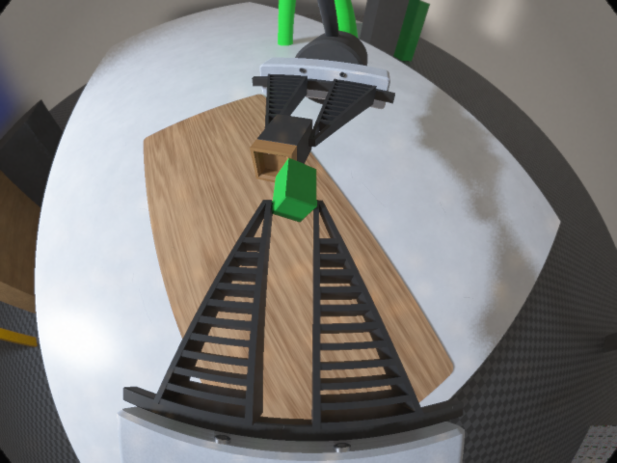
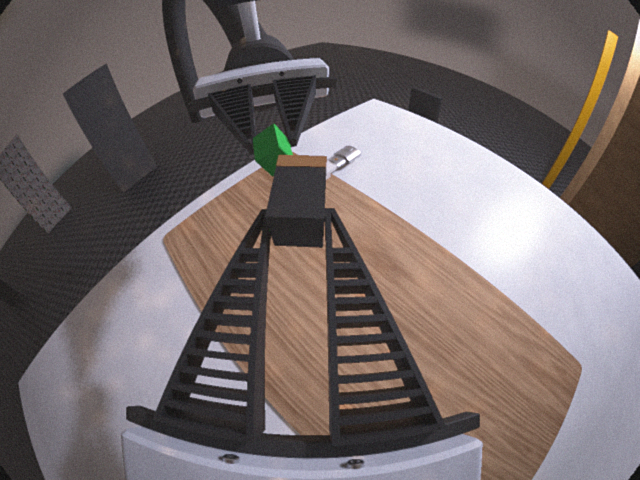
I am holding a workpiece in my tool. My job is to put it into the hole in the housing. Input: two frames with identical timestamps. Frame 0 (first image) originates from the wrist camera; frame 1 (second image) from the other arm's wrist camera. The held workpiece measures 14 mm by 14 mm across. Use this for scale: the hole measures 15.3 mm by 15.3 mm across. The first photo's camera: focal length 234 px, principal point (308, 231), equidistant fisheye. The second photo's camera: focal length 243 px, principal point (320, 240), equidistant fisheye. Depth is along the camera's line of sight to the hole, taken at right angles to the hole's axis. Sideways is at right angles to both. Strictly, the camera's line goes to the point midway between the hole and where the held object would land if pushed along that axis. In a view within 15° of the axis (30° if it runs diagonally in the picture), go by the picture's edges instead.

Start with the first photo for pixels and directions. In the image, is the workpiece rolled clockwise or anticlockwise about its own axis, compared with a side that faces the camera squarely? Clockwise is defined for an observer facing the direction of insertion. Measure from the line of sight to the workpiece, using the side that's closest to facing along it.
clockwise
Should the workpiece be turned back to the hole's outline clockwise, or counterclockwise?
counterclockwise
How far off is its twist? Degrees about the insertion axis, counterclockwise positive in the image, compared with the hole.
-30
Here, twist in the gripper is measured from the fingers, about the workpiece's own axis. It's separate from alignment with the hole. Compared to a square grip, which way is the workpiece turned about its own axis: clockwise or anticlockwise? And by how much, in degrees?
30 deg clockwise
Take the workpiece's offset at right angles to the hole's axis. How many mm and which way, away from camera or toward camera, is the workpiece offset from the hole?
9 mm toward the camera.
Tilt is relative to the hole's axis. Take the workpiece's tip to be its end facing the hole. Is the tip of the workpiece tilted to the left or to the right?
The tip is tilted to the left.
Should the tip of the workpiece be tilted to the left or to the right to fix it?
The tip should be tilted to the right.
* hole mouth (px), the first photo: (272, 167)
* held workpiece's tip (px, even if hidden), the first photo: (295, 172)
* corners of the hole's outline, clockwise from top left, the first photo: (256, 153), (285, 158), (287, 181), (260, 175)
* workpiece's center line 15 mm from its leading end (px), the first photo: (294, 197)
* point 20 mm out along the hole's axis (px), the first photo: (254, 196)
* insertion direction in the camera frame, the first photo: [0.30, -0.80, 0.52]
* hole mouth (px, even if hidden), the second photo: (303, 172)
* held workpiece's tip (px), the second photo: (275, 162)
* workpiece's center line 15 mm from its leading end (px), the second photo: (272, 145)
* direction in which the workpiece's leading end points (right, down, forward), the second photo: [0.25, 0.82, -0.52]
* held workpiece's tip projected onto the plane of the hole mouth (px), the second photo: (274, 166)
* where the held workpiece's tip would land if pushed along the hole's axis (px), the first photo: (297, 167)
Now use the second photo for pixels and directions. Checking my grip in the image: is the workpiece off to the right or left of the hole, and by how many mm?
Left, 14 mm
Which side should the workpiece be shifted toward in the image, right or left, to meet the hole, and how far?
Right, 14 mm
